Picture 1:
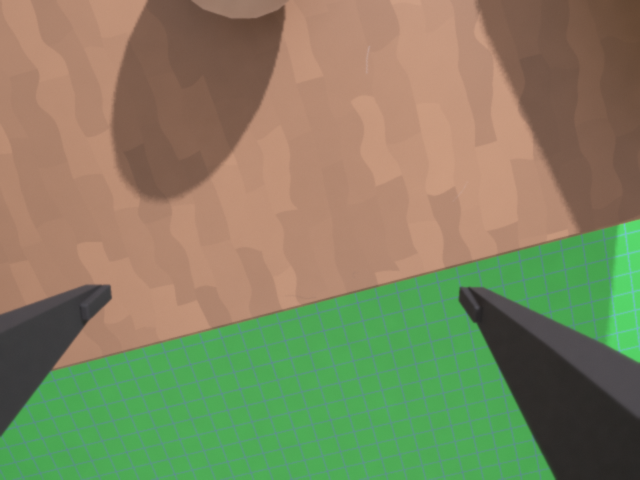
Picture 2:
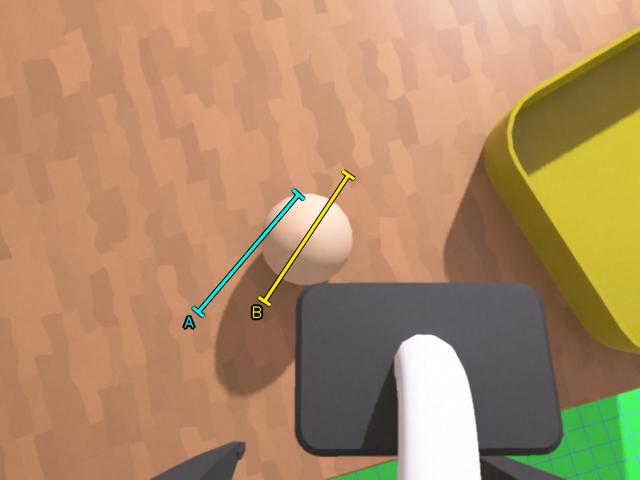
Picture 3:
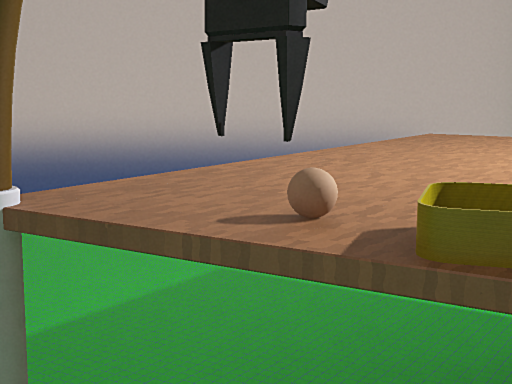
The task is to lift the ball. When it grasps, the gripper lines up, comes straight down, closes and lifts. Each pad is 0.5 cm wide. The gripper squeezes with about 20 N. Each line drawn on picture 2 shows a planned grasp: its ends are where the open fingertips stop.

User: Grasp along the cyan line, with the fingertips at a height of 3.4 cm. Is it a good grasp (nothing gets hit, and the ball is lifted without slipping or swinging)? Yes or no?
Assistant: No

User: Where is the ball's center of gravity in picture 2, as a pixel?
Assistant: [306, 239]
